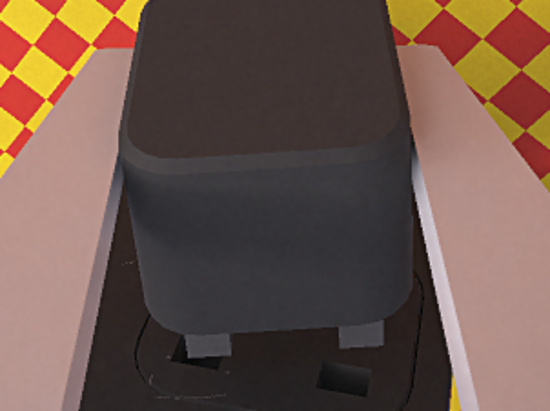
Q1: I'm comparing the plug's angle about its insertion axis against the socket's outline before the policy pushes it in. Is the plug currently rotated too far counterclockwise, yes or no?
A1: Yes.
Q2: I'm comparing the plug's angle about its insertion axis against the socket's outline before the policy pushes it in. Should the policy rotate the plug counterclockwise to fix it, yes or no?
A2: No.
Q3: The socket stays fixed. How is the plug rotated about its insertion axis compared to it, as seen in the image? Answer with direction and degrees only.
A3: counterclockwise 14 degrees
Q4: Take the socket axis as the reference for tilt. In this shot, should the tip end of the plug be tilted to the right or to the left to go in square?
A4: It should be tilted to the left.
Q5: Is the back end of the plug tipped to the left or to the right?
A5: left
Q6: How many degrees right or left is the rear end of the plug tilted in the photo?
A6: 4° left.
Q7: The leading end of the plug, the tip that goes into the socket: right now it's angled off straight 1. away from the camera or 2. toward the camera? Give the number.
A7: 1
